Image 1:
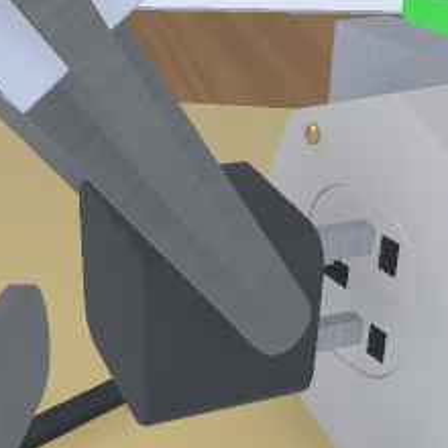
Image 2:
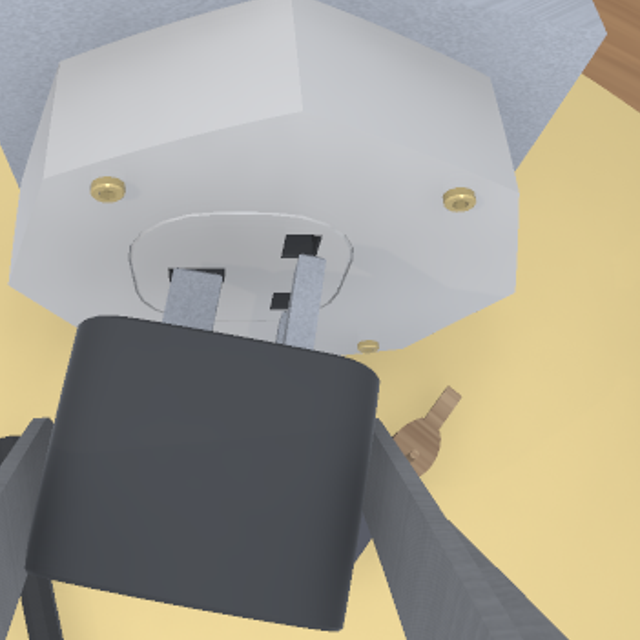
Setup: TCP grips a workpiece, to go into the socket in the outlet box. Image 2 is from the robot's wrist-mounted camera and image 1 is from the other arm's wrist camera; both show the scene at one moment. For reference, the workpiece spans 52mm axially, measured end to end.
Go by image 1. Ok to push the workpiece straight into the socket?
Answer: No. Swing the workpiece's back end 6 degrees toward the bottom of the picture and 9 degrees toward the viewer, pivoting on its tip. Move the workpiece 5.0 mm toward the bottom of the picture and 3.8 mm away from the viewer. Then slide it straight in.
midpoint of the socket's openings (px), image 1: (355, 283)
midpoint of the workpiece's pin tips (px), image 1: (343, 263)
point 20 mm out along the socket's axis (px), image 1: (283, 304)
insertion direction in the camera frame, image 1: [0.79, -0.26, 0.55]
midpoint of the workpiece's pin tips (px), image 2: (243, 282)
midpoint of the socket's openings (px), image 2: (239, 275)
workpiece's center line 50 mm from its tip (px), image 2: (185, 586)
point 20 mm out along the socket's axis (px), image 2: (241, 383)
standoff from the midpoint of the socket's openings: 4.5 mm
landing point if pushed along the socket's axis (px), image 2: (242, 259)
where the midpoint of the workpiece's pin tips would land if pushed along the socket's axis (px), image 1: (358, 258)
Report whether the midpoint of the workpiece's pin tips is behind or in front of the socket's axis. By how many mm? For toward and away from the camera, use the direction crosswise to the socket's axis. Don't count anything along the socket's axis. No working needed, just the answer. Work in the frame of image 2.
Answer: in front, 6.3 mm
